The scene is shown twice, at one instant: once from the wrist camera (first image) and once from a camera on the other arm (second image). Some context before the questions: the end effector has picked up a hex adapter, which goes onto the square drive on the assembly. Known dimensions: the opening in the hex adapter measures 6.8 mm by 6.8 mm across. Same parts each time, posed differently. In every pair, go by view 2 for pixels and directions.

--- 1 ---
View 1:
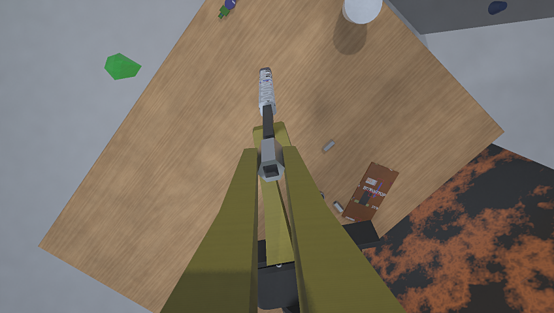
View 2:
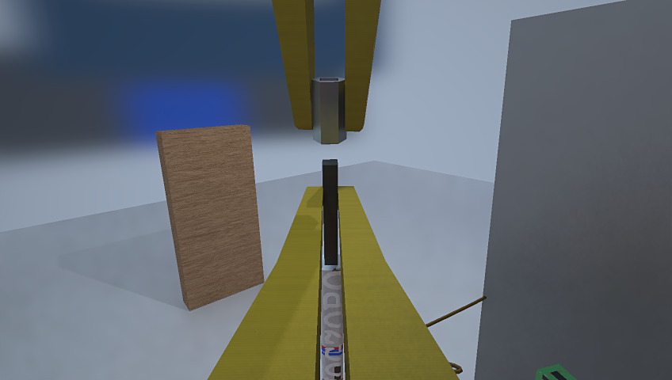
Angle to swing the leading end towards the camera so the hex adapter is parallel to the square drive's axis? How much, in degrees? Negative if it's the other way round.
0
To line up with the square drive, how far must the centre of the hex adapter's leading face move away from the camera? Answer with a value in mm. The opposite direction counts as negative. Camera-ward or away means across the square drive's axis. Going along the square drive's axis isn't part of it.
-0.1
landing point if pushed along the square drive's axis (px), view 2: (330, 161)
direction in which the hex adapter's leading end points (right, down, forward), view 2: [0.00, 0.90, 0.44]

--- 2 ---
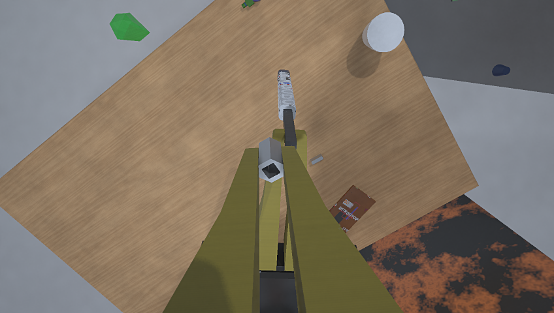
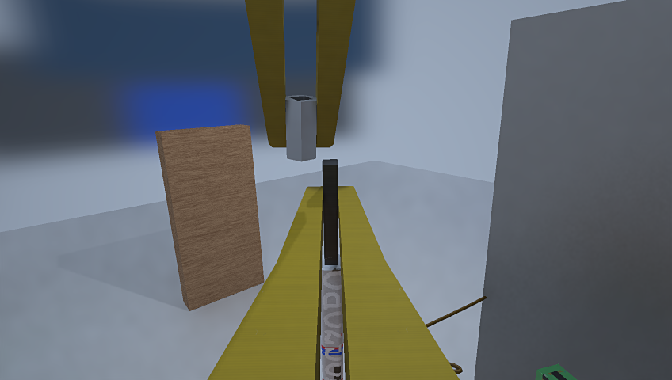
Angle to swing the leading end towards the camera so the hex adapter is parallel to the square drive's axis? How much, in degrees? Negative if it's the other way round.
0
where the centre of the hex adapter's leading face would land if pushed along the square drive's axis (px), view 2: (301, 162)
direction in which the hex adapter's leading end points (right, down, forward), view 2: [-0.04, 0.90, 0.44]

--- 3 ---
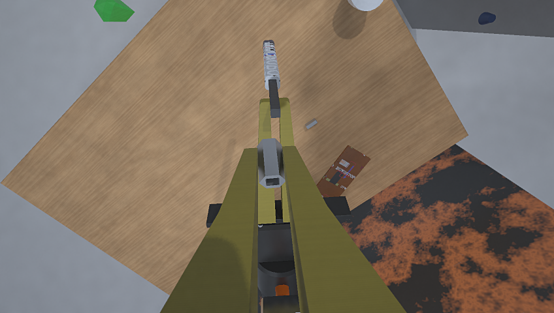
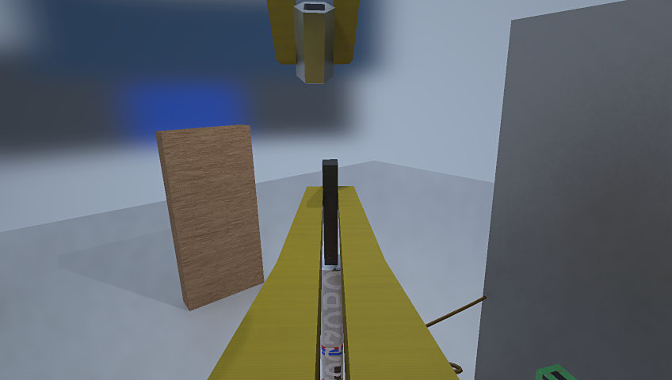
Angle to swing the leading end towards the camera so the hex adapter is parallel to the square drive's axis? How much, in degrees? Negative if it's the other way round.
17
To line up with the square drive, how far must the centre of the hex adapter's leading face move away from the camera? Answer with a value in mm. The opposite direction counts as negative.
1.1
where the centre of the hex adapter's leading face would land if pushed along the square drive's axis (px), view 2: (317, 163)
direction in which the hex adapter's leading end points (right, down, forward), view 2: [-0.04, 0.73, 0.69]
